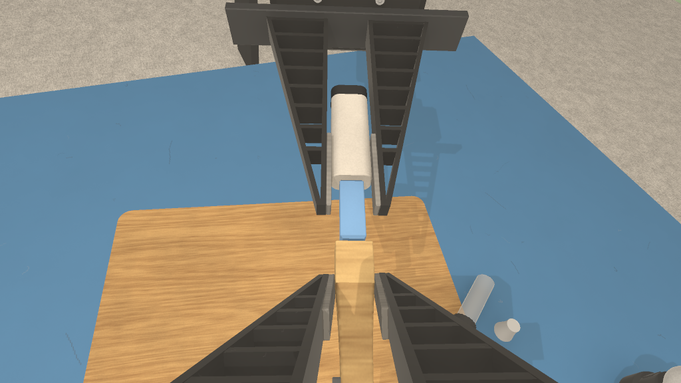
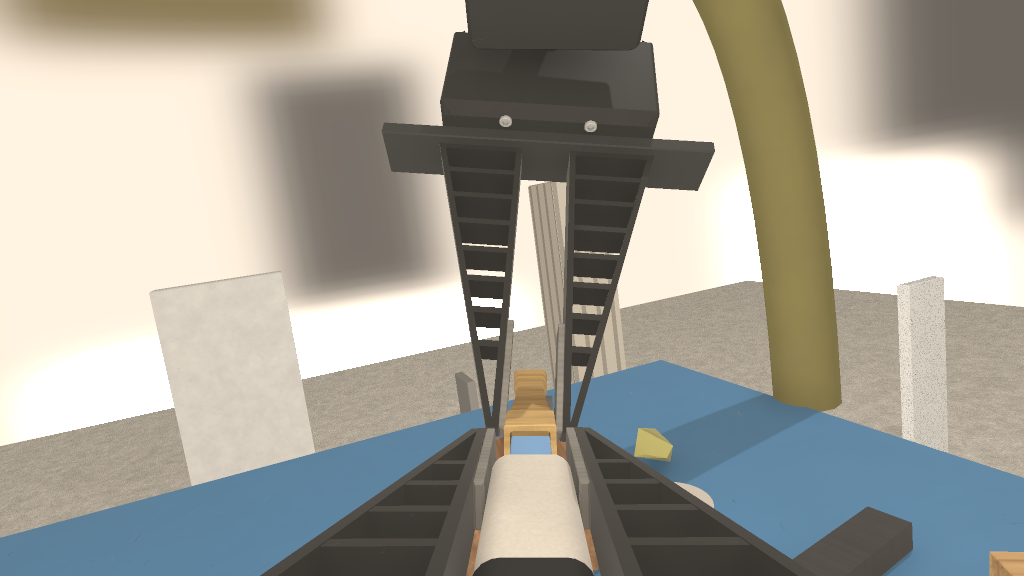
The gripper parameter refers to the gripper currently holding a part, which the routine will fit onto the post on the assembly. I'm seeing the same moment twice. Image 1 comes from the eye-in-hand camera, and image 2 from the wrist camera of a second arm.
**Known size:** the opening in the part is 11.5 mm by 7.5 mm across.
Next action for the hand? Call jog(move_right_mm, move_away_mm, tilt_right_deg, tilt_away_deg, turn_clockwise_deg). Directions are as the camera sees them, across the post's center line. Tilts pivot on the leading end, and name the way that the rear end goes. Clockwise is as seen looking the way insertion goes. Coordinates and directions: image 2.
jog(0.1, 0.1, 0, 0, 0)
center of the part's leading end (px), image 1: (353, 245)
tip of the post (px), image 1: (352, 240)
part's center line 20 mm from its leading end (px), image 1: (354, 294)
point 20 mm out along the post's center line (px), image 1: (354, 289)
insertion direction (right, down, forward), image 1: [-0.01, -0.86, 0.51]
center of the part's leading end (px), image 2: (530, 444)
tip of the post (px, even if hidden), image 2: (530, 446)
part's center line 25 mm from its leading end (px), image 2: (530, 421)
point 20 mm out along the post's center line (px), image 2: (530, 427)
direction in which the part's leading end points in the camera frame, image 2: [-0.04, 0.02, -1.00]
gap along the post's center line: 2.1 mm
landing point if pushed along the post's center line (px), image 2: (530, 446)
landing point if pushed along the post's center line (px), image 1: (353, 240)

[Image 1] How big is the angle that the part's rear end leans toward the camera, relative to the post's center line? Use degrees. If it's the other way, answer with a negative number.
0
